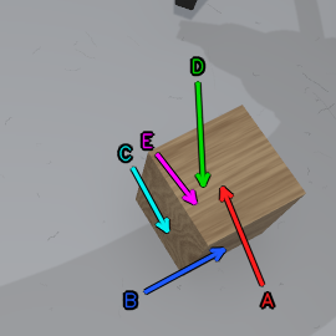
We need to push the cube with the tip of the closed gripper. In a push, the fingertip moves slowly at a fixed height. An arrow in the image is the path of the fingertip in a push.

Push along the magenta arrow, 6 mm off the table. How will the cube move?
It slides along with almost no turn.
